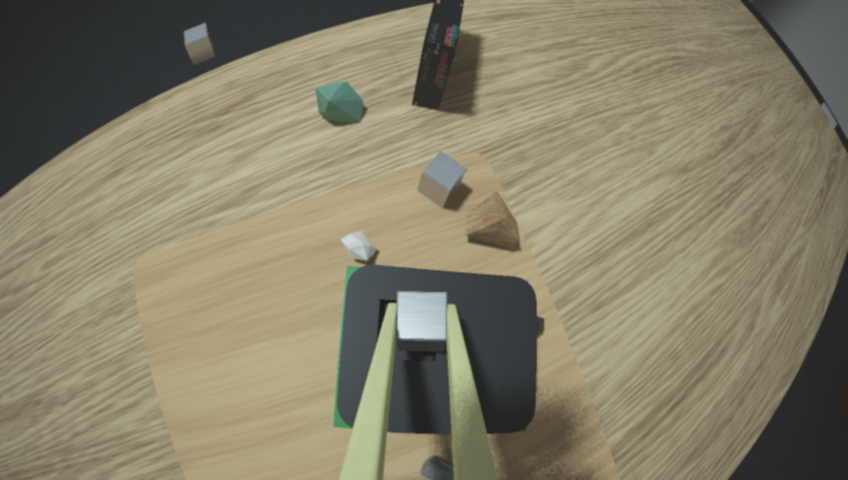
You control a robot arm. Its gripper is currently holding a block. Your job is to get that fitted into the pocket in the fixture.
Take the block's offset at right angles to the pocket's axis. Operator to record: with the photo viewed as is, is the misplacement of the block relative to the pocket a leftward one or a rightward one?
Rightward
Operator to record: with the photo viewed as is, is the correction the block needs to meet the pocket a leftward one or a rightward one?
Leftward
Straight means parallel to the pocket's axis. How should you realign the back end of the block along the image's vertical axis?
Tilt it down
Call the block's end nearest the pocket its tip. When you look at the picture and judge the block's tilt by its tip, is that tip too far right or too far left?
The tip is too far right.
